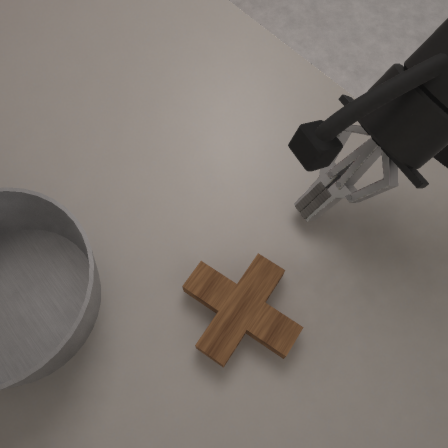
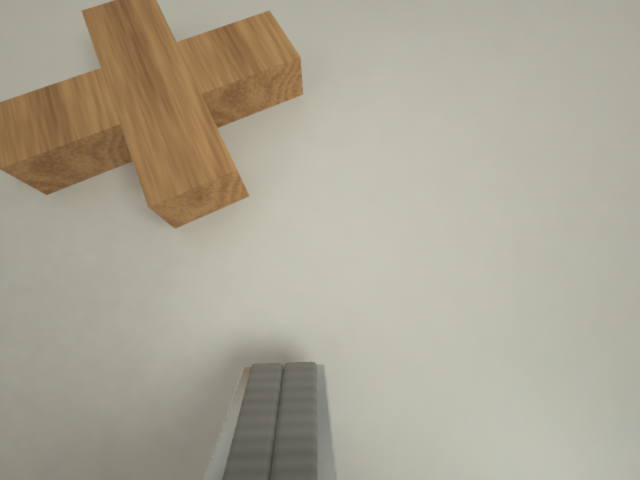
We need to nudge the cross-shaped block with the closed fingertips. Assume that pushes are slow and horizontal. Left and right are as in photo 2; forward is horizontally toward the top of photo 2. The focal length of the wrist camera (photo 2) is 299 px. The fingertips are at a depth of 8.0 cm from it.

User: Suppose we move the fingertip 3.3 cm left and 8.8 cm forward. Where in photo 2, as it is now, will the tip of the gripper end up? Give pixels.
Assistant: [207, 125]

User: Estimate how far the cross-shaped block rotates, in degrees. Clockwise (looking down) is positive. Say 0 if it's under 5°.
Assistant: -7

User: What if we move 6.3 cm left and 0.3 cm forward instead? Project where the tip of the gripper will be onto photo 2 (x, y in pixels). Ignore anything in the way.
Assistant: [57, 377]

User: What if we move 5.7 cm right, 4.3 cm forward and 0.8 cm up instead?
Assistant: [485, 229]
